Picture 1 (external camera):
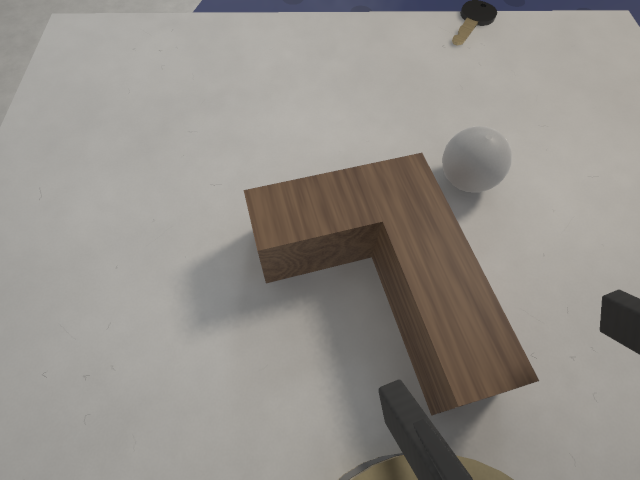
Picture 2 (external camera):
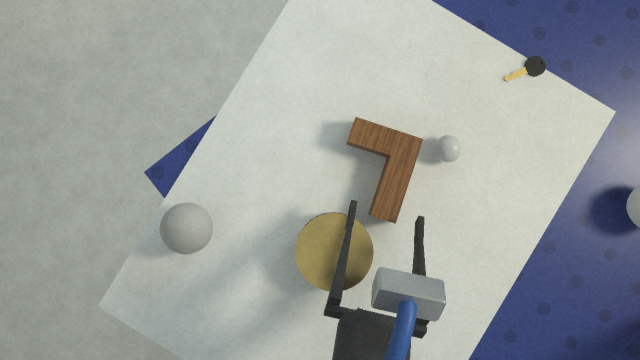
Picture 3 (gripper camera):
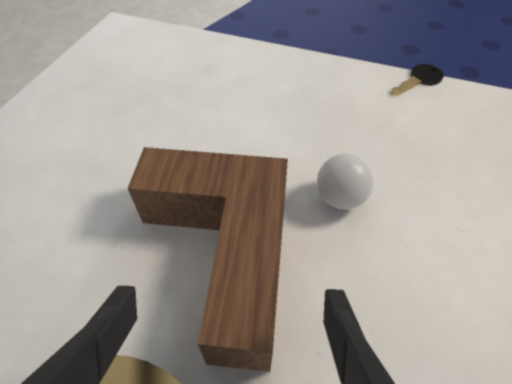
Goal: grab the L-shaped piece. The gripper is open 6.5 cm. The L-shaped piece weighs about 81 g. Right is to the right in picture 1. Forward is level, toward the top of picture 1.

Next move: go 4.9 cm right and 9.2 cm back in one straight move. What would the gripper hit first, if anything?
Nothing
